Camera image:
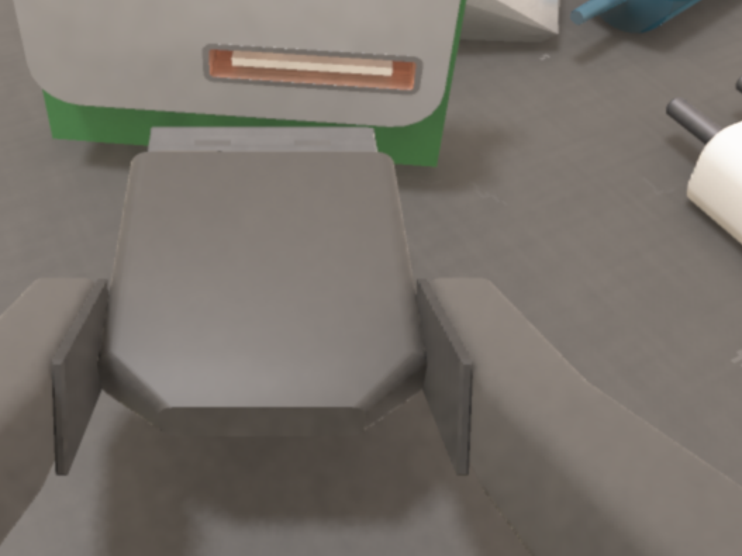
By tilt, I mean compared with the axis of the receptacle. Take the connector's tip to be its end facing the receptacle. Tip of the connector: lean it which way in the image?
Right
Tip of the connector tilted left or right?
Left
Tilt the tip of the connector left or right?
Right
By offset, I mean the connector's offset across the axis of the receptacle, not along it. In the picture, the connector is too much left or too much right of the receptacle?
Too much left
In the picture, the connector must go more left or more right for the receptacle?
More right
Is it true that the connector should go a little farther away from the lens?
No
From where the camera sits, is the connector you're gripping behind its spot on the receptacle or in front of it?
Behind
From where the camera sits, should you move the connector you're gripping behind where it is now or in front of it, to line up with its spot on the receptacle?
In front
